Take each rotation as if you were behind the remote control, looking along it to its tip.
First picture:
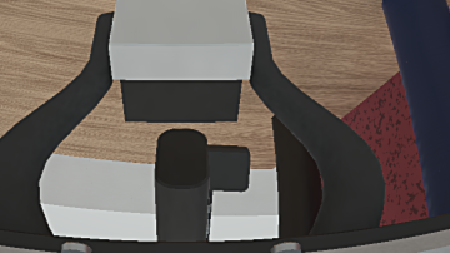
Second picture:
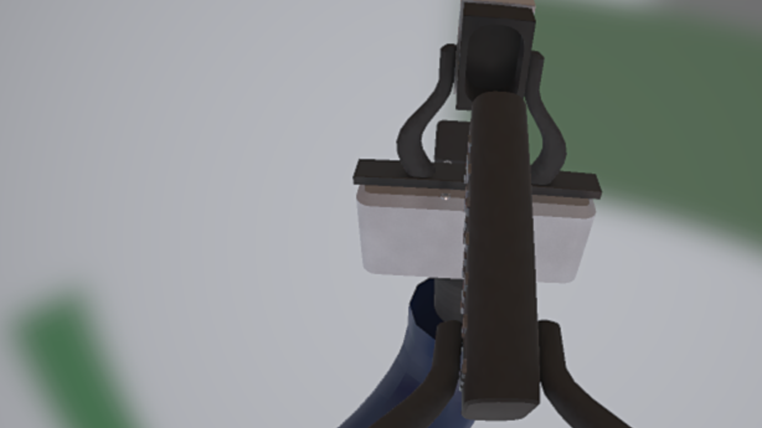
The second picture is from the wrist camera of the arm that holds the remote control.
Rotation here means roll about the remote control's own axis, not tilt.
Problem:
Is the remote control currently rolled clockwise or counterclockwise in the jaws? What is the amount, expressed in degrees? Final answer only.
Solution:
Clockwise, 6.6 degrees
